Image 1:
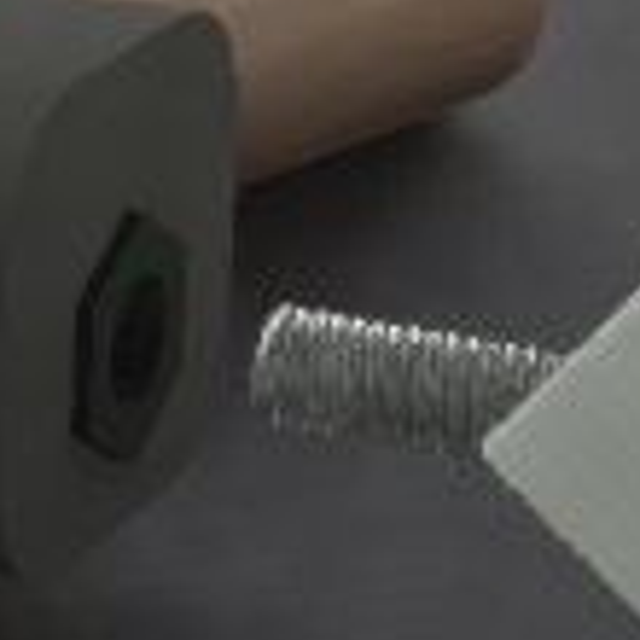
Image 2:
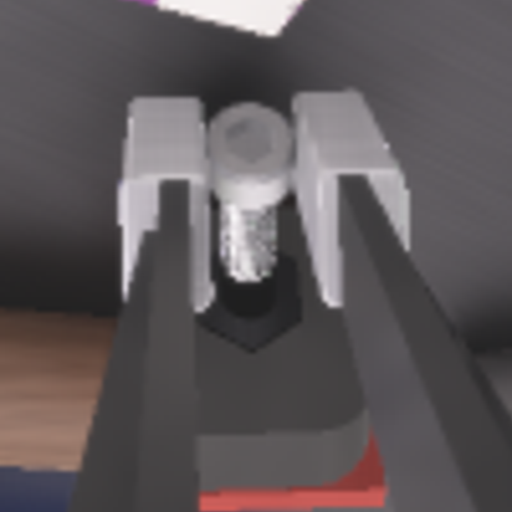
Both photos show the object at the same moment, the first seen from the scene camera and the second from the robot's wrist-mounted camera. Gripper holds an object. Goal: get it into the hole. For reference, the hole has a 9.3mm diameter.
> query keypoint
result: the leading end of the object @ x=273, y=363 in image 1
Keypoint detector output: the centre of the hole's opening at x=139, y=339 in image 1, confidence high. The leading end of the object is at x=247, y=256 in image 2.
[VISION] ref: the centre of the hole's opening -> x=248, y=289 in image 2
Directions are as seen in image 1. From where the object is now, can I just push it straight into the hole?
Yes. It's lined up and straight, so guide it straight in.
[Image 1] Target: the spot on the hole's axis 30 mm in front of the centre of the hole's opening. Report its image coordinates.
x=577, y=418
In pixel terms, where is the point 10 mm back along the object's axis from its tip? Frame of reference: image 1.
x=419, y=390
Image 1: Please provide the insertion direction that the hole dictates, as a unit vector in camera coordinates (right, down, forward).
[-0.87, -0.17, 0.46]
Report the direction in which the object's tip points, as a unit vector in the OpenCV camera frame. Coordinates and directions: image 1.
[-0.87, -0.18, 0.46]
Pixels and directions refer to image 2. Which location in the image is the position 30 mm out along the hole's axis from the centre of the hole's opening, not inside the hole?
x=251, y=178
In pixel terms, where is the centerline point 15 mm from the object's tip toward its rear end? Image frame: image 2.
x=248, y=200
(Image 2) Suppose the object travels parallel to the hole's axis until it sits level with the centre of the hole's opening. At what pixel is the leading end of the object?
x=247, y=289
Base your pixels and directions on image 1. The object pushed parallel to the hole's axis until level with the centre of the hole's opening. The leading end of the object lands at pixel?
x=140, y=339
